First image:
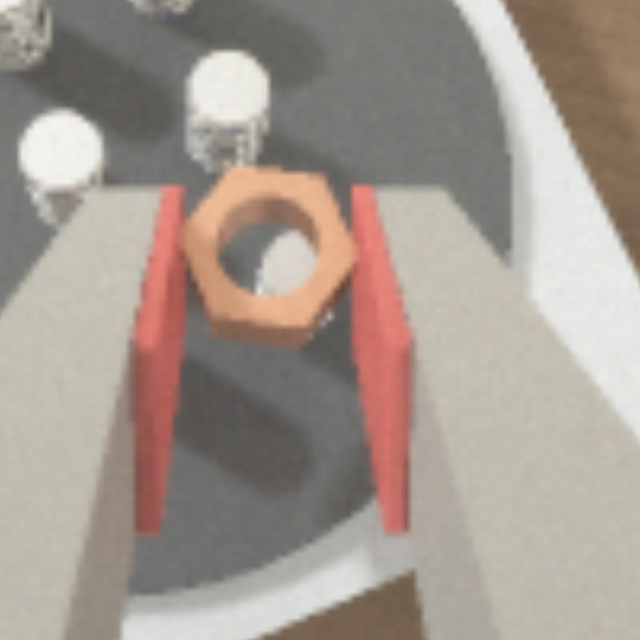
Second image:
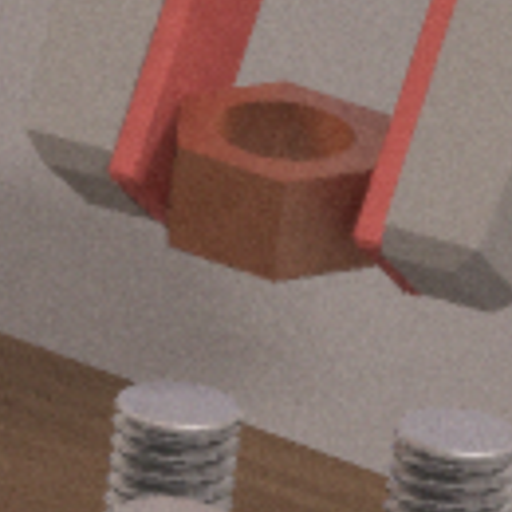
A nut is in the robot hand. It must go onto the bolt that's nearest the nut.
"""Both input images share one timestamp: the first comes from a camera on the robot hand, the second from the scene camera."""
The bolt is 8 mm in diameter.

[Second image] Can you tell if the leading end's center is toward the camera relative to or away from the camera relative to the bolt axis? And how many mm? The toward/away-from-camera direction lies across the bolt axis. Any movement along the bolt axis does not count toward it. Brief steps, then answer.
The second image: leading end at (272,232), bolt at (179,402)
The first image: leading end at (267,269), bolt at (304,270)
Let g be the gap along the axis, d the offset away from the second image's camera, and s the offset to the right in the second image
s ≈ 4.5 mm
In the second image it looks 10.9 mm out along the axis: 0.93 g + 0.36 d = 10.9
In the first image it looks -1.0 mm out along the axis: 0.22 g - 0.76 d - 0.61 s = -1.0
Solving: g = 11.3 mm, d = 1.0 mm
Answer: 1.0 mm away
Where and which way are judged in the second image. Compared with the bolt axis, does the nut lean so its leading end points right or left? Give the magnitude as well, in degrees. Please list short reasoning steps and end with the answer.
Leading end at (272,232)
10 mm back along its center line: (290,82)
If it were straight, that would be at (290,76)
The difference has a component of 0.8 px right
At about 16.76 px/mm, that's 0.8 / 16.76 = 0.0 mm
Its tail end leans asin(0.0 / 10) = 0° that way
Answer: 0 degrees
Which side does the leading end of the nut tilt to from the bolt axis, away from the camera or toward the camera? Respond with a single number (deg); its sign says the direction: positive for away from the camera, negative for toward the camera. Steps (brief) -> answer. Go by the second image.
If it were straight, the nut would be seen about 70° from end-on
It's seen about 65° from end-on
Its tail end leans 70 - 65 = 5° toward the camera, so its leading end points away from the camera
Answer: 5
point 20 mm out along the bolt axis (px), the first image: (321,218)
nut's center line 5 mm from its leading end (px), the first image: (267,251)
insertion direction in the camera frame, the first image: [-0.04, 0.37, 0.93]
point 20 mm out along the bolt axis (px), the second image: (212,93)
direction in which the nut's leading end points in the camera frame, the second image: [-0.06, 0.89, 0.45]
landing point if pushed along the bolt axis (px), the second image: (253,405)
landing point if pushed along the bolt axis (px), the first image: (261,295)
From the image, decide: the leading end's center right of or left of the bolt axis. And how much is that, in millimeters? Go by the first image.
3.9 mm left
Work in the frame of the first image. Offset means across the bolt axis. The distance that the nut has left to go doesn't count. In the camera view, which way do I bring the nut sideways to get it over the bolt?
To the right
